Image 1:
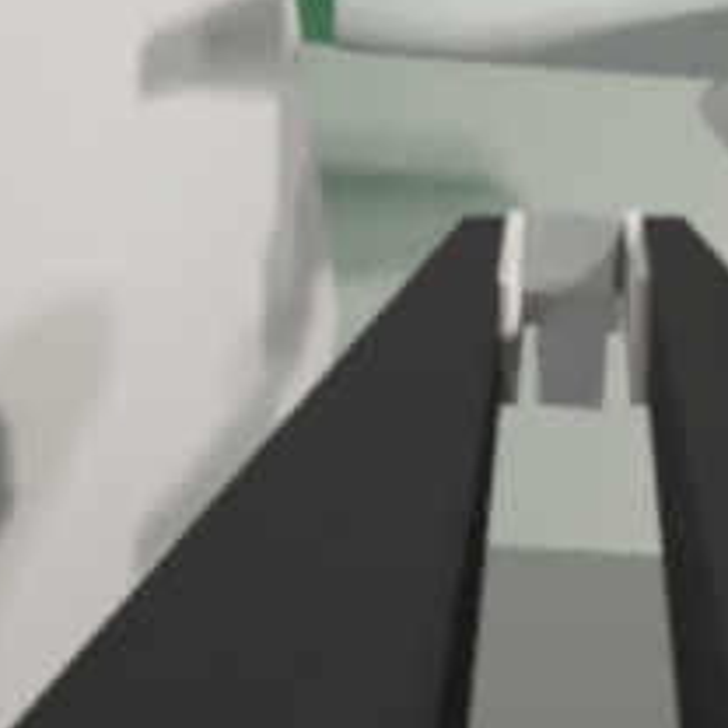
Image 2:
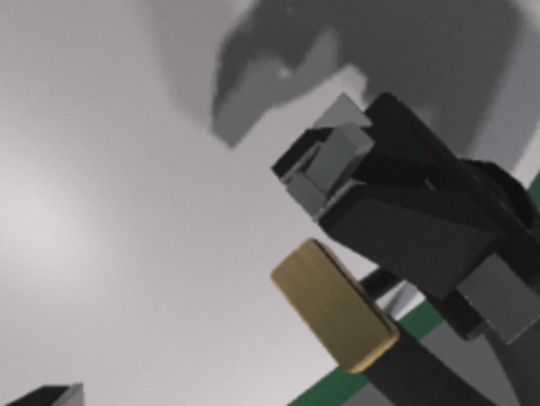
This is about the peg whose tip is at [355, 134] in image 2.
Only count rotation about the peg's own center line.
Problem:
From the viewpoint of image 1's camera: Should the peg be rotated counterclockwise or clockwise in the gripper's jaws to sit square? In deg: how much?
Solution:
counterclockwise, 6°
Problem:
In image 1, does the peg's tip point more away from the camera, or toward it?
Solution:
away
